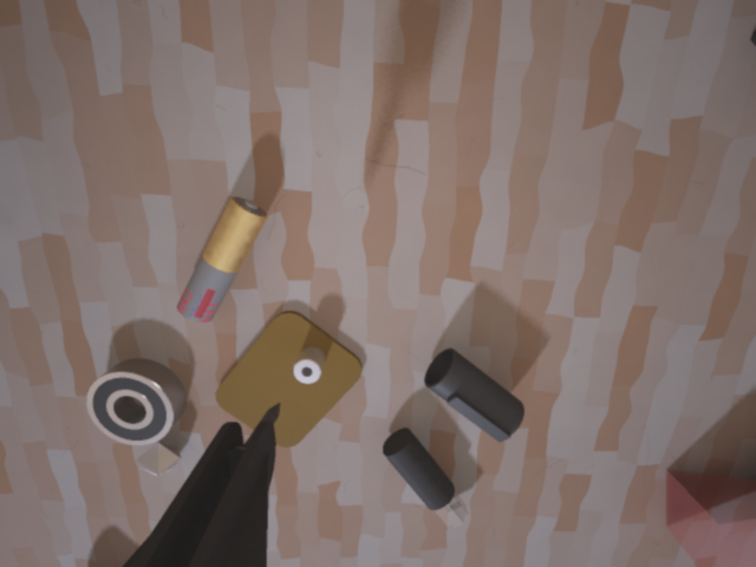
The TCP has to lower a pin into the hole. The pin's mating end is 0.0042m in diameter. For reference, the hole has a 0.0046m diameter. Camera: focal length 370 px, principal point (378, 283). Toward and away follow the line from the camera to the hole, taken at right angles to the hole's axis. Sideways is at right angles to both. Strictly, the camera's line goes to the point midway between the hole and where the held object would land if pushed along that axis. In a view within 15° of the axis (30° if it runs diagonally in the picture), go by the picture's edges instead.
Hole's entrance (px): (306, 371)
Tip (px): (279, 403)
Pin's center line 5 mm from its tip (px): (274, 411)
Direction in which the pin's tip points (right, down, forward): [0.09, -0.22, 0.97]
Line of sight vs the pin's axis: 36.1 deg
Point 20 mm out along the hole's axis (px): (295, 401)
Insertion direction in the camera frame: [0.02, -0.29, 0.96]
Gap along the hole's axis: 24.9 mm
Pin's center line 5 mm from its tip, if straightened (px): (275, 412)
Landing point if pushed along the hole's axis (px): (296, 366)
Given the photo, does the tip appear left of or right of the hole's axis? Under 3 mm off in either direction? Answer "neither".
Left
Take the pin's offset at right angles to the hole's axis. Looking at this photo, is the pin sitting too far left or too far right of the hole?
It's sitting too far left.
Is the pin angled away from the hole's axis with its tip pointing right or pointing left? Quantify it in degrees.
5.4 deg right
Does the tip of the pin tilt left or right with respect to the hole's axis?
Right
